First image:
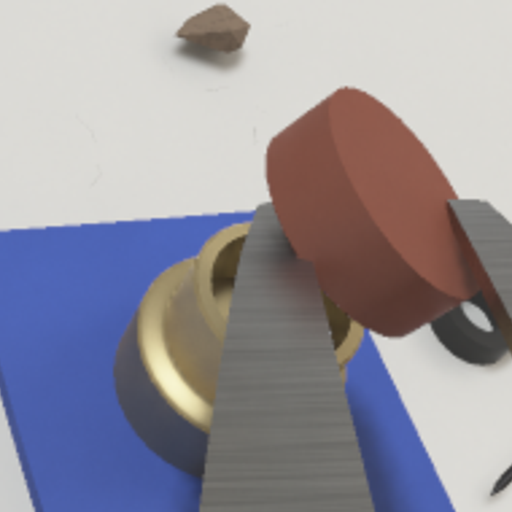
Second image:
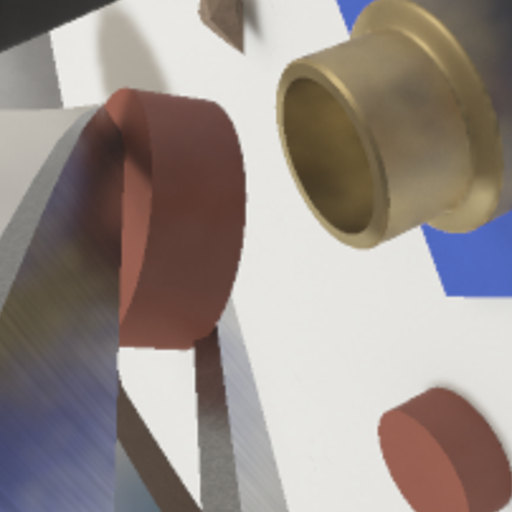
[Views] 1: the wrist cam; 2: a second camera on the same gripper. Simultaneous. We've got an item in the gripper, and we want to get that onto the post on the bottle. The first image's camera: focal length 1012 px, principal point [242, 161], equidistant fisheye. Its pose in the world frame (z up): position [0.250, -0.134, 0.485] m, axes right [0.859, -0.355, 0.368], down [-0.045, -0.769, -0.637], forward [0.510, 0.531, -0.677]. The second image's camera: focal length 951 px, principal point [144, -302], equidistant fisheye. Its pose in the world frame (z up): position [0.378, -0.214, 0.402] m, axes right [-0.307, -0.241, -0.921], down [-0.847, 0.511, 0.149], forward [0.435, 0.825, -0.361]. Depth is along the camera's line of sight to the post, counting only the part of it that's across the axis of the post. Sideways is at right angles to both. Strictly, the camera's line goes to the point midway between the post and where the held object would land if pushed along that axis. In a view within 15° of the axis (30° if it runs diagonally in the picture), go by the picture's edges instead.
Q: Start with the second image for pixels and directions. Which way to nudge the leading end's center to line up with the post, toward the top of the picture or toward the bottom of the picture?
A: up
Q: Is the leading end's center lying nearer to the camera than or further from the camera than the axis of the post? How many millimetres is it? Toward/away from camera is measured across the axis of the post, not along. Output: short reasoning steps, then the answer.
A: The second image: leading end at [191, 225], post at [325, 157]
The first image: leading end at [346, 232], post at [282, 294]
Let g be the gap along the axis, d the offset away from the second image's camera, and s the offset downward in the second image
s ≈ 3.1 mm
In the second image it looks 25.7 mm out along the axis: 0.91 g + 0.41 d = 25.7
In the first image it looks 2.7 mm across the axis (right is positive): -0.84 d - 0.54 s = 2.7
Solving: g = 30.6 mm, d = -5.2 mm
Final answer: nearer, 5.2 mm
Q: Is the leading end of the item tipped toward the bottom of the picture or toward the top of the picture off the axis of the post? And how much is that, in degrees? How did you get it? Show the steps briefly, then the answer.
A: Leading end at [191, 225]
10 mm back along its center line: [136, 219]
If it were straight, that would be at [137, 243]
The difference has a component of 23.0 px toward the top of the picture
At about 5.67 px/mm, that's 23.0 / 5.67 = 4.1 mm
Its back end leans asin(4.1 / 10) = 24° that way, so its leading end points toward the bottom of the picture
Final answer: down, 24°
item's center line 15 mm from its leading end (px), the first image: [408, 190]
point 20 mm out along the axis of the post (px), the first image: [322, 240]
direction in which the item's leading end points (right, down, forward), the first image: [-0.72, 0.53, 0.45]
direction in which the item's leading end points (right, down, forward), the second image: [0.94, 0.26, 0.22]
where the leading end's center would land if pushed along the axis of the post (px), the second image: [342, 167]
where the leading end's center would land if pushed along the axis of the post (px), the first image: [282, 317]
